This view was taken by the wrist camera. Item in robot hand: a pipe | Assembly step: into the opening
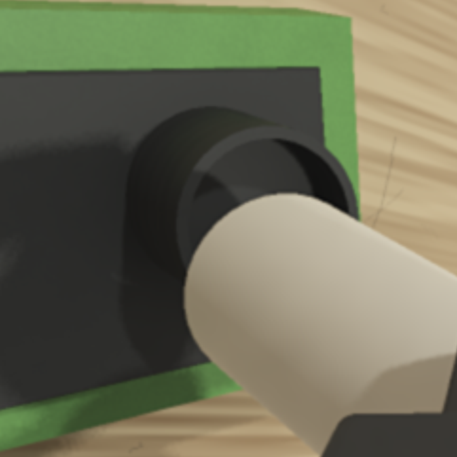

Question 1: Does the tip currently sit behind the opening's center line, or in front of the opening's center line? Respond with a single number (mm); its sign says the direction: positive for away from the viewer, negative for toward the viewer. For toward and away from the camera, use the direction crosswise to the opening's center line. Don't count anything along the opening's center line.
-8.2
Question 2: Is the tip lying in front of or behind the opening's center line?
In front
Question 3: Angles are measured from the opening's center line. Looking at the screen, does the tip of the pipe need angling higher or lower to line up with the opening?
Lower
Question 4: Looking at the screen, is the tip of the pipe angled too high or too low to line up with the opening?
Too high
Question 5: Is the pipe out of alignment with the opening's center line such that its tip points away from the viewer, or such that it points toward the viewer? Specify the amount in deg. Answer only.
1° toward
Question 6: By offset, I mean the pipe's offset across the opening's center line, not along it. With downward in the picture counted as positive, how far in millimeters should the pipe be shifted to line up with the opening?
-9.3 mm
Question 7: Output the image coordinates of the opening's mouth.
(274,227)
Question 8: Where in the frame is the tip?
(282,291)
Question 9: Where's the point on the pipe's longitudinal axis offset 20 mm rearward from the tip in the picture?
(346,336)
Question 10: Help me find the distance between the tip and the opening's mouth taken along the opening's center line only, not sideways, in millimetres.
25.7
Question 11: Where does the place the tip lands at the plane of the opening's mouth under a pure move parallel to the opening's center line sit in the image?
(214,252)
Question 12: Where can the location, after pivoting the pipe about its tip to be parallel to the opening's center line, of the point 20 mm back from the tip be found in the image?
(347,328)
